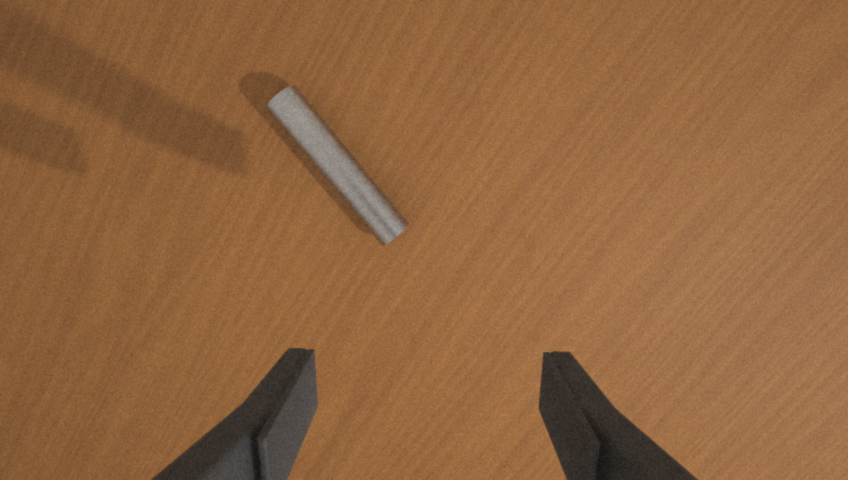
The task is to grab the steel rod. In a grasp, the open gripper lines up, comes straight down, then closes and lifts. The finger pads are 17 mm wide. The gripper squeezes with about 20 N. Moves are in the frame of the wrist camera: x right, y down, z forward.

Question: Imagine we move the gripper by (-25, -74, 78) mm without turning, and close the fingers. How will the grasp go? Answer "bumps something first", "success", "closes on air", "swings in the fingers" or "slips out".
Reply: bumps something first

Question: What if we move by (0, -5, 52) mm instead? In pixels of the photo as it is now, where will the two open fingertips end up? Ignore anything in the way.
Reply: (351, 321) and (502, 322)

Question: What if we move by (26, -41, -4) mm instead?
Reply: (411, 226) and (644, 228)

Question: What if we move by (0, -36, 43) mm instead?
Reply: (346, 242) and (507, 244)
